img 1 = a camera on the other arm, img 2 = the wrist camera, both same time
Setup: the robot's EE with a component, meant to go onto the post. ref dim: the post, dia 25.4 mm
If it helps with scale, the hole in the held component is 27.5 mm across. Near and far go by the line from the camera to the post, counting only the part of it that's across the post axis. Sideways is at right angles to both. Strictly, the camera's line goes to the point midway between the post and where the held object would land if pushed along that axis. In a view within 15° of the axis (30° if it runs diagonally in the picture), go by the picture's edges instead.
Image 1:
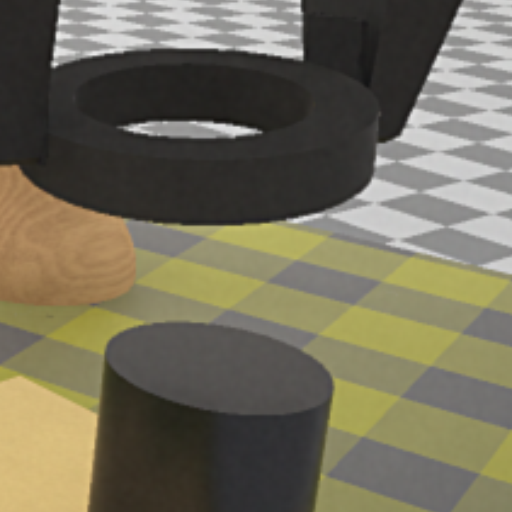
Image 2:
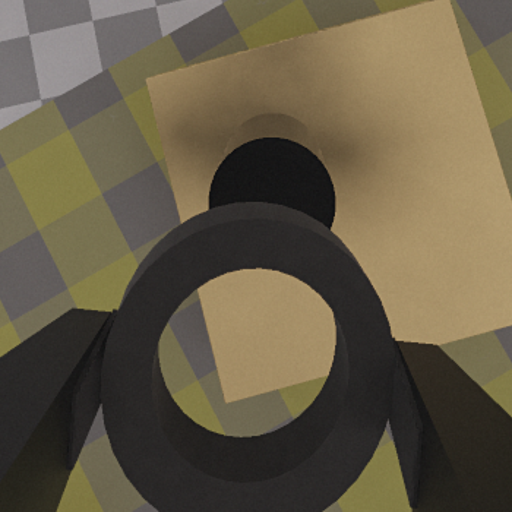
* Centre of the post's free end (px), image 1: (217, 365)
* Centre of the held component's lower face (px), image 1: (189, 159)
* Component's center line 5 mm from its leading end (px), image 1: (190, 120)
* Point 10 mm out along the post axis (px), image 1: (227, 285)
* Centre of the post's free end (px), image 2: (271, 202)
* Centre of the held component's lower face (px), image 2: (248, 339)
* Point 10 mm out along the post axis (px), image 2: (271, 221)
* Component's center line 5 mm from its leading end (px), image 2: (250, 360)
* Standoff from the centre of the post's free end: 21 mm
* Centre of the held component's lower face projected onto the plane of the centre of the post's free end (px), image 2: (254, 274)
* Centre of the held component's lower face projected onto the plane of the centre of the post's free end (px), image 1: (169, 317)
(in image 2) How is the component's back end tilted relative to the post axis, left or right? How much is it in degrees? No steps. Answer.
Right, 7 deg
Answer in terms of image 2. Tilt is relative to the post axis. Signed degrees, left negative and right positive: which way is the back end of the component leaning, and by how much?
+7°
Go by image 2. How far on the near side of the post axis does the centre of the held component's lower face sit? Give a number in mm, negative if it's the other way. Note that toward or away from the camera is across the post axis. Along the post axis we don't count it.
-14
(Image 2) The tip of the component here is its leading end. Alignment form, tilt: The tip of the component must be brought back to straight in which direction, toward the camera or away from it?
The tip must be brought back 2° toward the camera.
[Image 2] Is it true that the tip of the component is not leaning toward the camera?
Yes
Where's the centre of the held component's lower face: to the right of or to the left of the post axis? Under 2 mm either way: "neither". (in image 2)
Left
